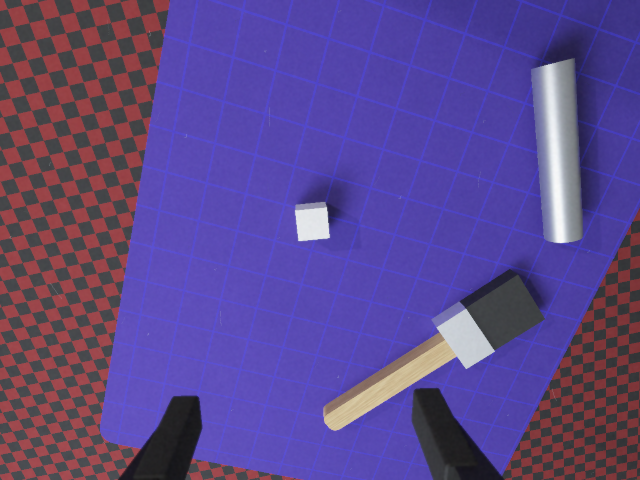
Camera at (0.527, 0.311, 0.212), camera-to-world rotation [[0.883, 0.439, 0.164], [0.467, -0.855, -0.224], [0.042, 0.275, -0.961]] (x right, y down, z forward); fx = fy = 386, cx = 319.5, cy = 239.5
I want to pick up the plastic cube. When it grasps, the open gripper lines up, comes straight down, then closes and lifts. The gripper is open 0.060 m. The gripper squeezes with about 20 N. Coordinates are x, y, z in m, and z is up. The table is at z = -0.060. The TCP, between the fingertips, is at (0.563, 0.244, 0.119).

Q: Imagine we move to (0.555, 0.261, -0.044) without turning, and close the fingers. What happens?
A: It's held firmly, and lifts cleanly.

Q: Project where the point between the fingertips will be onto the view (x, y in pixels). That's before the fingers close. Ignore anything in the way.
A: (306, 218)

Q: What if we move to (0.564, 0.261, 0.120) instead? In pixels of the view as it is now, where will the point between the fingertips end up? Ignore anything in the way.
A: (339, 364)

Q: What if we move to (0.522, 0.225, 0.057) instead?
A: (202, 306)
